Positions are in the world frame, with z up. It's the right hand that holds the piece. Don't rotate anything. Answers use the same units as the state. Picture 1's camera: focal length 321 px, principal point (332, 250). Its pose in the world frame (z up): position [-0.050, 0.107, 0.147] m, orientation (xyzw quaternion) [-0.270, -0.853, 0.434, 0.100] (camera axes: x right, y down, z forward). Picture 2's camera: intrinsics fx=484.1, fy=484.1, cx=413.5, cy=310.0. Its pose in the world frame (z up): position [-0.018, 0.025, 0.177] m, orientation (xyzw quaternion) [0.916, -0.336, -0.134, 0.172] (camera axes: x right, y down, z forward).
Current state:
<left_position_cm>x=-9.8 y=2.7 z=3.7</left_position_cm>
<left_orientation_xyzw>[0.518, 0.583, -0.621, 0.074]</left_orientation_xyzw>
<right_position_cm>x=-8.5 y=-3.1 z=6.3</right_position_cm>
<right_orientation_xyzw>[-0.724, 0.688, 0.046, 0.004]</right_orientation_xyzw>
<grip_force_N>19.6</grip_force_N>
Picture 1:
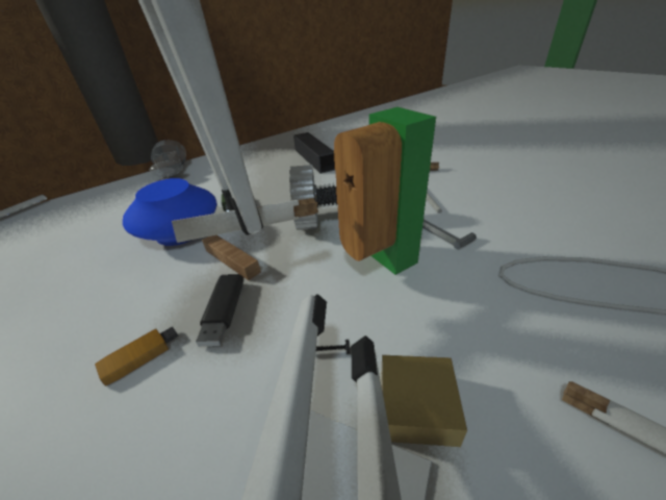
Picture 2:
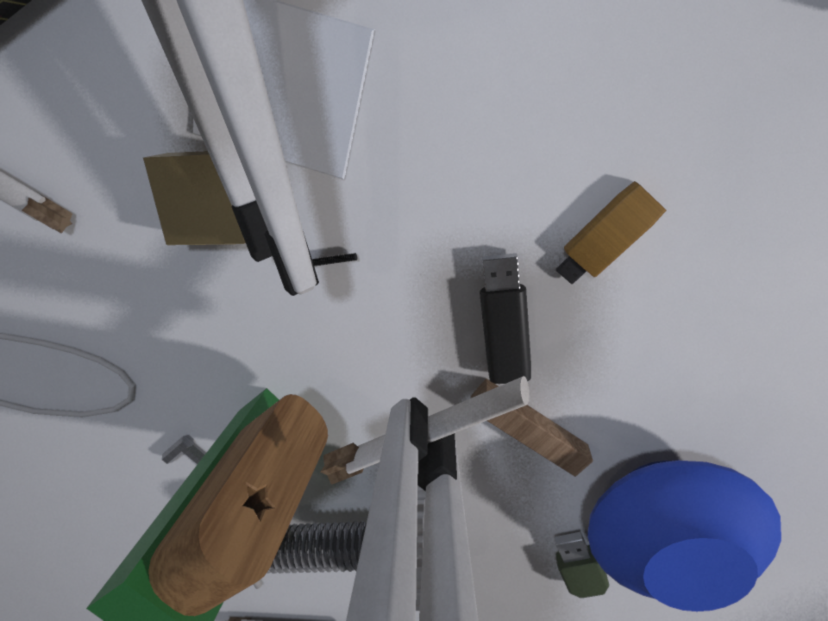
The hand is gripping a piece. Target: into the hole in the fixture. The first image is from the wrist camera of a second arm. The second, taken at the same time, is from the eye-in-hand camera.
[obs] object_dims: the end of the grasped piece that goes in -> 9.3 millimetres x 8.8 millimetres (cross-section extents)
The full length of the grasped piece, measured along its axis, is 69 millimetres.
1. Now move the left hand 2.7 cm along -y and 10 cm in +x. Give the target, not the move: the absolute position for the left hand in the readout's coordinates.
x=0.2 y=0.0 z=3.7
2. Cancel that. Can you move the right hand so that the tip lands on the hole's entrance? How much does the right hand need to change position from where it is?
x=-1.5 y=1.0 z=1.3
